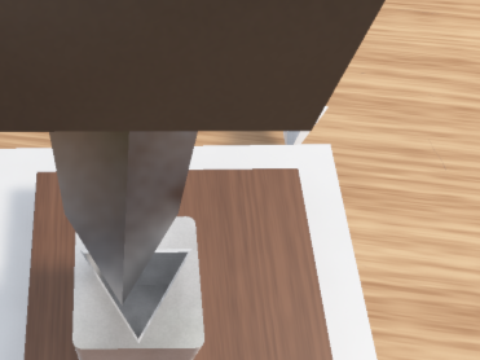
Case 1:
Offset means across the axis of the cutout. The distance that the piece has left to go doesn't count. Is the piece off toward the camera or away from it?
away
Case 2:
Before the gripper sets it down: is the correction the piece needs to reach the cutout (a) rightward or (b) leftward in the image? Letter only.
a
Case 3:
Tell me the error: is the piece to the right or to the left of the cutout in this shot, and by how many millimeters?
To the left, 5 millimeters
